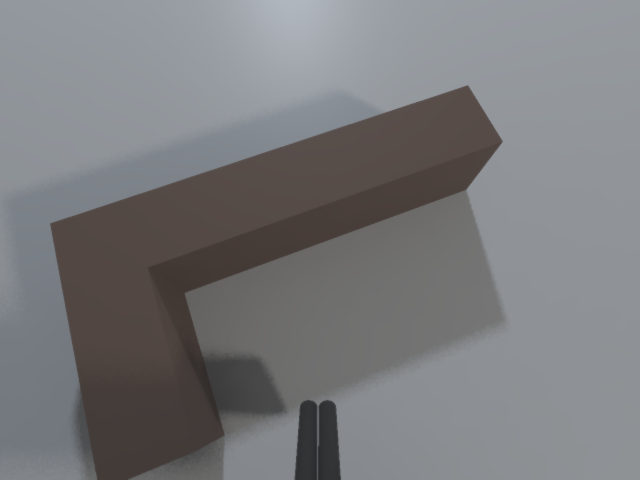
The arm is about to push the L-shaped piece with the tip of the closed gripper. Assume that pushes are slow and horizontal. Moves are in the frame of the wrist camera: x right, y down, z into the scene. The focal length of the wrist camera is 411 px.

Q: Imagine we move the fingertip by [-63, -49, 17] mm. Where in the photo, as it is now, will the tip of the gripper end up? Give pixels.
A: [127, 250]

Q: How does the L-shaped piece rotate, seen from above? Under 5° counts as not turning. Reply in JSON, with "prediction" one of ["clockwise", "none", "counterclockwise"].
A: {"prediction": "clockwise"}
